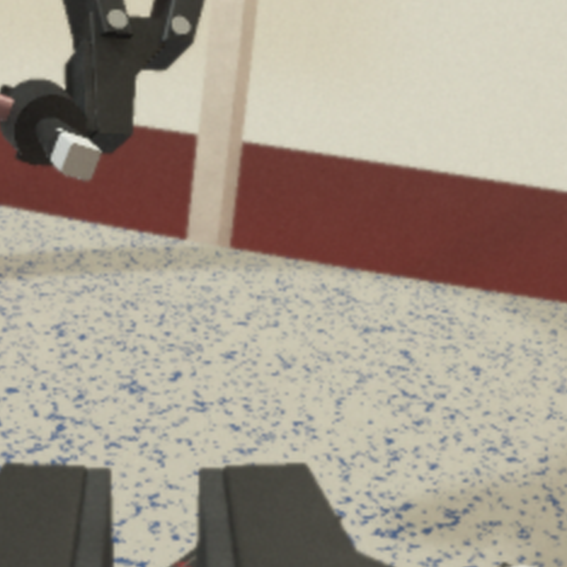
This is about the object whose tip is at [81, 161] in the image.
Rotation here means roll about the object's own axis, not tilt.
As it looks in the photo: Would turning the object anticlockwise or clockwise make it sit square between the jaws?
Anticlockwise

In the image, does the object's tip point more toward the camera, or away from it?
Toward

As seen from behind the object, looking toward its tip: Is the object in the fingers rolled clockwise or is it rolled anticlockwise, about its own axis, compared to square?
Anticlockwise
